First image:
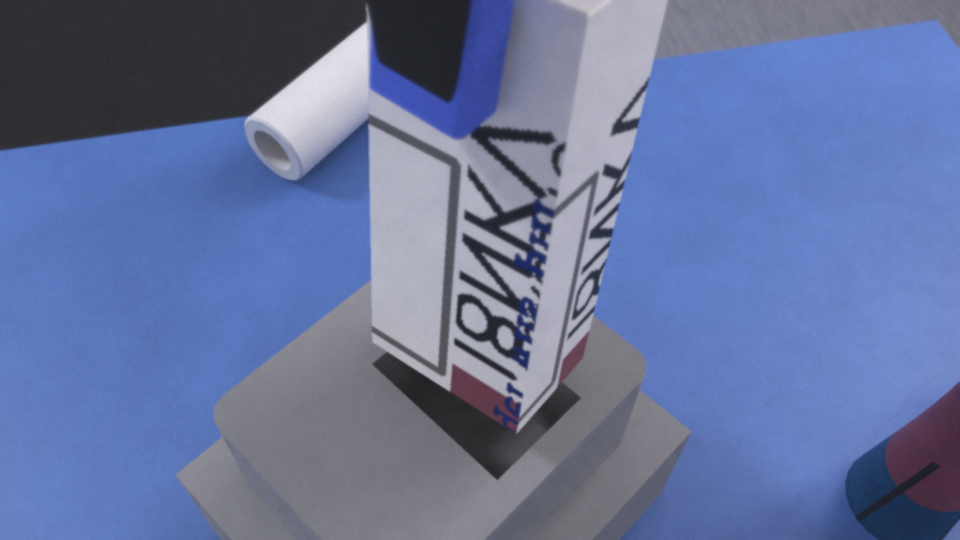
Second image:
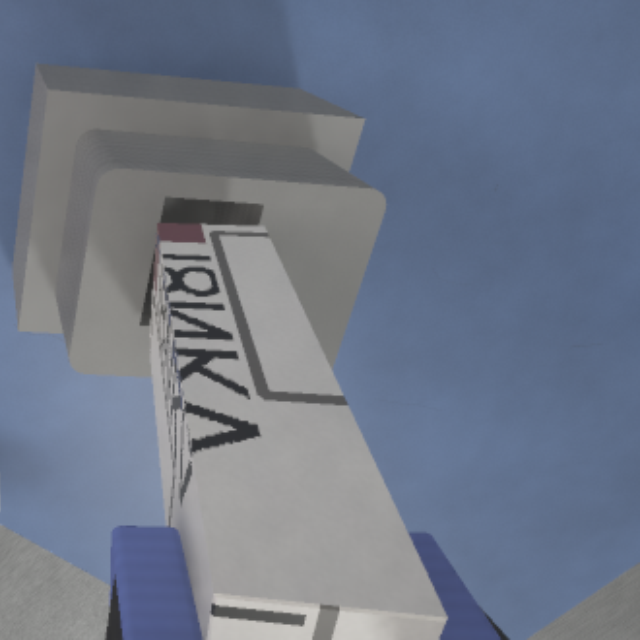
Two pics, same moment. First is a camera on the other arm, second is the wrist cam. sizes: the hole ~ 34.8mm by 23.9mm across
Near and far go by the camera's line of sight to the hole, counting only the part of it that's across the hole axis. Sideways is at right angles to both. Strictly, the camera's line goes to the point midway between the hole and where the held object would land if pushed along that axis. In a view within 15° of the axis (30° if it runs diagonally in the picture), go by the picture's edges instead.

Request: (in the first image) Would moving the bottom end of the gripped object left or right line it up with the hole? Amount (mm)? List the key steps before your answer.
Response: Leading end at x=477, y=351, hole at x=475, y=380
Gap along the axis ≈ 8.2 mm
Pushed straight in, it lands at x=477, y=371
Its miss has a component of 1.7 px right
Scale that way ≈ 5.02 px/mm
Offset = 1.7 / 5.02 = 0.3 mm
So: Left, 0.3 mm
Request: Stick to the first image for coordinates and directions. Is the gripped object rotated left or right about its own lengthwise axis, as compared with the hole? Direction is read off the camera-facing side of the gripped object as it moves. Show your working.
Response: Across its leading end, its midline runs from x=410, y=309 to x=550, y=395
Matched to the hole, that would run from x=417, y=304 to x=543, y=402
So it's rolled about 8° right
So: Right
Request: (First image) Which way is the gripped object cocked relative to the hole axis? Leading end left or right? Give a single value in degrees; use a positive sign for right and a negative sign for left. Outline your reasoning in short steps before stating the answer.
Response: Leading end at x=477, y=351
50 mm back along its center line: x=501, y=137
If it were straight, that would be at x=481, y=180
The difference has a component of 18.7 px right
At about 6.68 px/mm, that's 18.7 / 6.68 = 2.8 mm
Its back end leans asin(2.8 / 50) = 3° that way, so its leading end points left
So: -3
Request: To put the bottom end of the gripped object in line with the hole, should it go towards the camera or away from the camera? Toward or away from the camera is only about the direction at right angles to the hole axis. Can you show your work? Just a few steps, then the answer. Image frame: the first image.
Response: The first image: leading end at x=477, y=351, hole at x=475, y=380
The second image: leading end at x=203, y=288, hole at x=199, y=266
Let g be the gap along the axis, d the offset away from the first image's camera, and s the offset to the right in the first image
s ≈ 0.3 mm
In the first image it looks 5.7 mm out along the axis: 0.47 g + 0.88 d = 5.7
In the second image it looks 4.4 mm out along the axis: 0.56 g + 0.03 d - 0.82 s = 4.4
Solving: g = 8.2 mm, d = 2.1 mm
So: Towards
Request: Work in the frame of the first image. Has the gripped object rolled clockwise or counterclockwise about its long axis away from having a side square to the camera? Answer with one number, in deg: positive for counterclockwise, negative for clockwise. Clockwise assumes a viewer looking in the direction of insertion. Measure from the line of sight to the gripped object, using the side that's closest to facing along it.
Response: -32
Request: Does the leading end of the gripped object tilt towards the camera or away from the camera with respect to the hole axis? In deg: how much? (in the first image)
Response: Towards, 11°
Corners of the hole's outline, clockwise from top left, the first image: x=371, y=364, x=456, y=293, x=581, y=397, x=497, y=480
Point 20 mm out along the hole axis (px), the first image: x=476, y=328
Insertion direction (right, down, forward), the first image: [-0.01, 0.57, 0.82]
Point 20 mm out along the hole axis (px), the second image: x=230, y=312
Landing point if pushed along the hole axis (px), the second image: x=191, y=270
